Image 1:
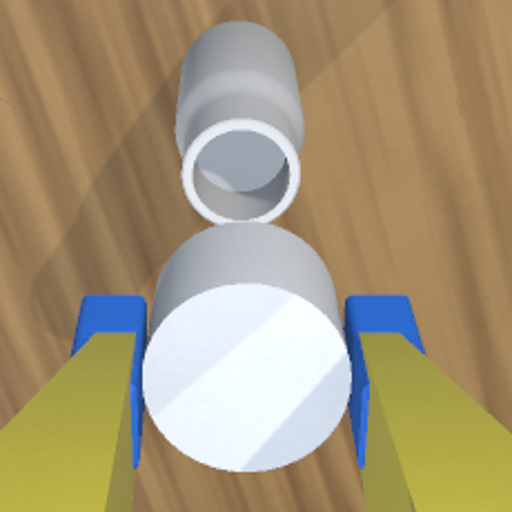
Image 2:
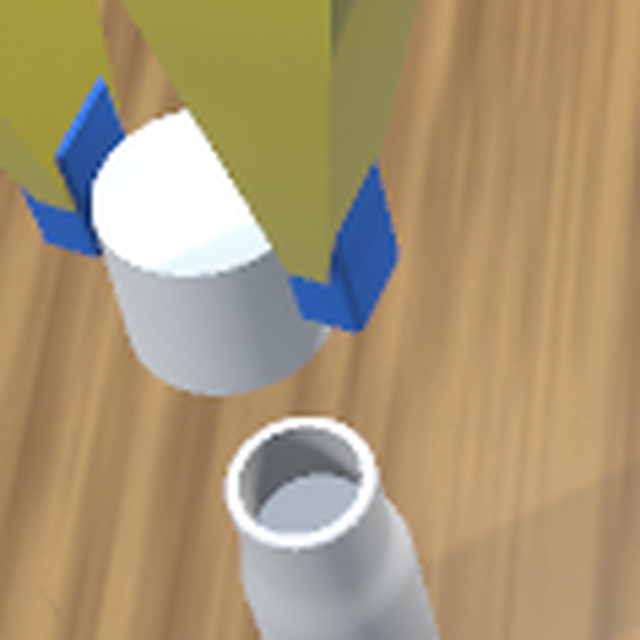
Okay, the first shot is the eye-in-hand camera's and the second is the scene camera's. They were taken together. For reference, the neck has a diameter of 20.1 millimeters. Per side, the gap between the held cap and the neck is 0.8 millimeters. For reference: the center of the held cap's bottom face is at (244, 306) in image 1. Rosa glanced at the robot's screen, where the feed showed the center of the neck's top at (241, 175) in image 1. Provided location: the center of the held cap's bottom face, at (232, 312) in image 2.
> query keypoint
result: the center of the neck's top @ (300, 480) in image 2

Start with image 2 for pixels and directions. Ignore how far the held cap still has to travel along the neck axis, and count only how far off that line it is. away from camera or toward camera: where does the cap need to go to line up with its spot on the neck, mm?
away from camera, 1.5 mm
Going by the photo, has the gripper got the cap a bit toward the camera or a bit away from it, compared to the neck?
A bit toward the camera, 1.5 mm.
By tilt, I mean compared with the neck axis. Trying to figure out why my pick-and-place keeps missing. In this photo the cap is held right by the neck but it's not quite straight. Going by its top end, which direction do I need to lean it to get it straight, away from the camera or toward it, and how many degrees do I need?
Toward the camera, 4°
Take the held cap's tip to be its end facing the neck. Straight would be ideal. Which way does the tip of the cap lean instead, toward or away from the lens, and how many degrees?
Toward the lens, 4°
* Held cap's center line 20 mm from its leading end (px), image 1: (246, 372)
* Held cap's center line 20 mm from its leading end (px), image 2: (204, 201)
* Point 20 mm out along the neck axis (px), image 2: (273, 399)
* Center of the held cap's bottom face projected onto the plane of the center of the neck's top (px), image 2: (294, 492)
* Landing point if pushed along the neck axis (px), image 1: (241, 186)
